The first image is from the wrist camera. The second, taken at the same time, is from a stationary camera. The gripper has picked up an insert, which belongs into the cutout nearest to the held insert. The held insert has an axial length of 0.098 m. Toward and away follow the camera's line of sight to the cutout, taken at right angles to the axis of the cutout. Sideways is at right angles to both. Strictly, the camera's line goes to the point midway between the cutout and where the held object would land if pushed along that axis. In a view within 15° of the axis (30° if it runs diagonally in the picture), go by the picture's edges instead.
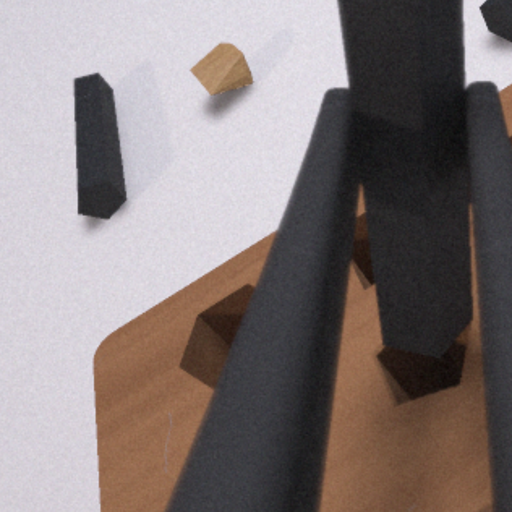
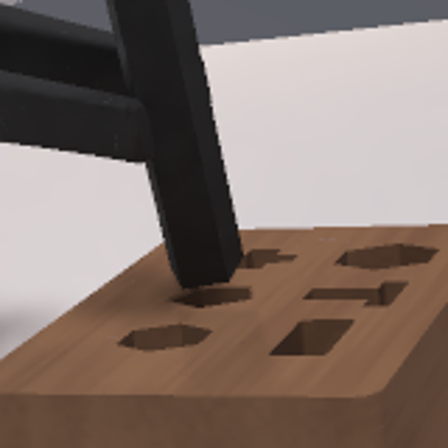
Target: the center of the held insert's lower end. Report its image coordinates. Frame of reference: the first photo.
[424, 321]
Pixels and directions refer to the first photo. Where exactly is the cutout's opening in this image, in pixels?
[422, 352]
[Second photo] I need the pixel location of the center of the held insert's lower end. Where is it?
[206, 268]
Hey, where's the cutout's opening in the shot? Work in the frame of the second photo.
[213, 295]
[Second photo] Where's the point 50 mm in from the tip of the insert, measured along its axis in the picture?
[164, 86]
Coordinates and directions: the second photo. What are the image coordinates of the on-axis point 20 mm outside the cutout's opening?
[206, 215]
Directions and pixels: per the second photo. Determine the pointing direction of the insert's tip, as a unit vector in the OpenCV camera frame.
[0.23, 0.78, 0.59]
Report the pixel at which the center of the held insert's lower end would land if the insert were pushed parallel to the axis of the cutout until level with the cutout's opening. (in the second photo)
[209, 299]
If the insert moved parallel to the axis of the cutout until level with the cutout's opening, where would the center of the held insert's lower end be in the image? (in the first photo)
[438, 342]
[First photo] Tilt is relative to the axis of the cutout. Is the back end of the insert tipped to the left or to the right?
right
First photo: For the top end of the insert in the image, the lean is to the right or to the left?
right
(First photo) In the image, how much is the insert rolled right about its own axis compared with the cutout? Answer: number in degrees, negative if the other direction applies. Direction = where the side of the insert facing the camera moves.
-23
